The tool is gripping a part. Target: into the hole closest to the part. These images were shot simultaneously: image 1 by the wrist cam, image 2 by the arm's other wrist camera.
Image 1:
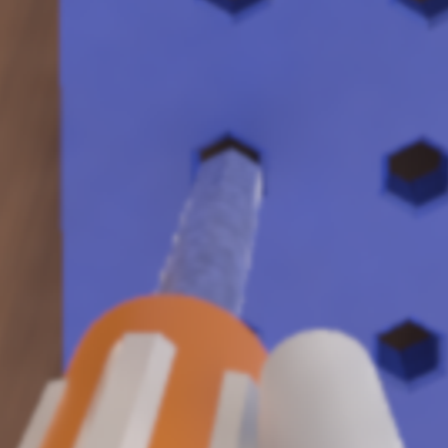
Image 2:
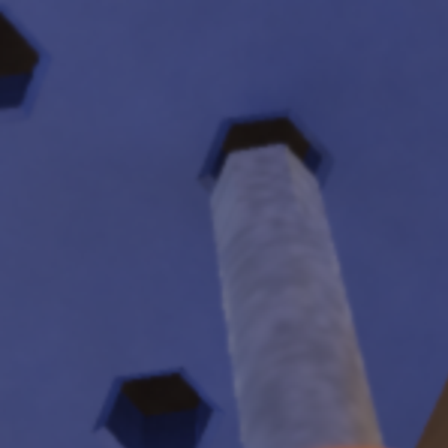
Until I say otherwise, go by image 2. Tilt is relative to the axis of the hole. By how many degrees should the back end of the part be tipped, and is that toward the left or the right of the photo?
4.8°, toward the left.
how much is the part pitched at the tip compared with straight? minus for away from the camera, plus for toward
+3.3°
